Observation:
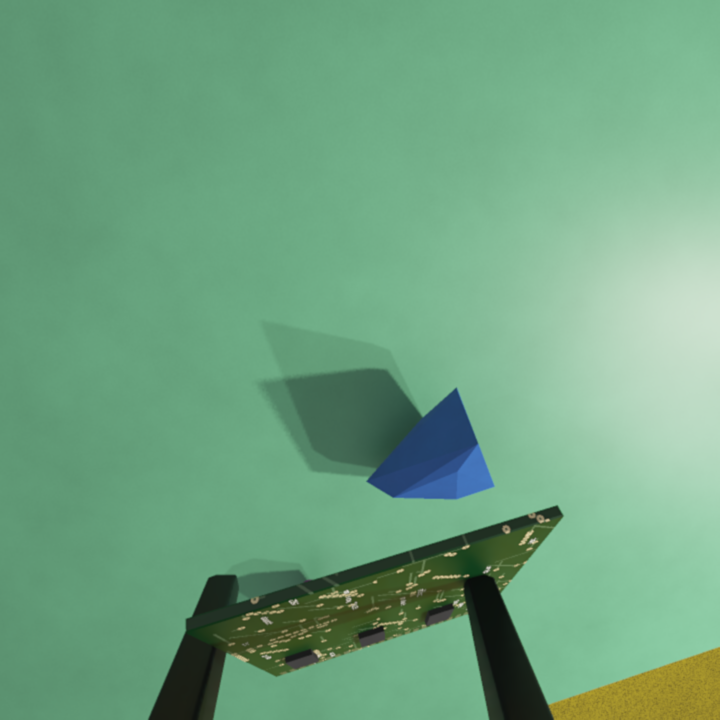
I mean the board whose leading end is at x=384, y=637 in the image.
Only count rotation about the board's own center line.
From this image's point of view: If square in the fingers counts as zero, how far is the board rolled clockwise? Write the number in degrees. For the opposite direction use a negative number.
-15

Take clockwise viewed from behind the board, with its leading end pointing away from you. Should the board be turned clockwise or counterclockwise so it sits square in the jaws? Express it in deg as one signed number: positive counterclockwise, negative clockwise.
-15

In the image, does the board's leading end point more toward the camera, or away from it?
Away
